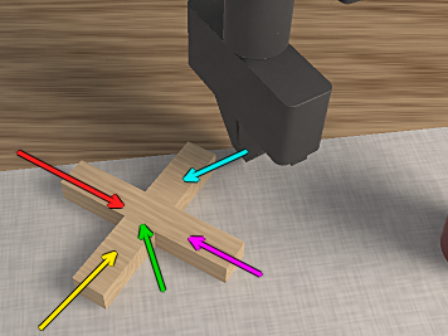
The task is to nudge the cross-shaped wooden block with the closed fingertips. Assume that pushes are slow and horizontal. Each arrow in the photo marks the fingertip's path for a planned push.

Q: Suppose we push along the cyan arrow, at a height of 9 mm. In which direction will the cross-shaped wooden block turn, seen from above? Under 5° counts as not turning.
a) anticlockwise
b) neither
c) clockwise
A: a

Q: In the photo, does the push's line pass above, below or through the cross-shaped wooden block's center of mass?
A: Above it

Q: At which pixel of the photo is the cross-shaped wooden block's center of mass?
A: (150, 218)
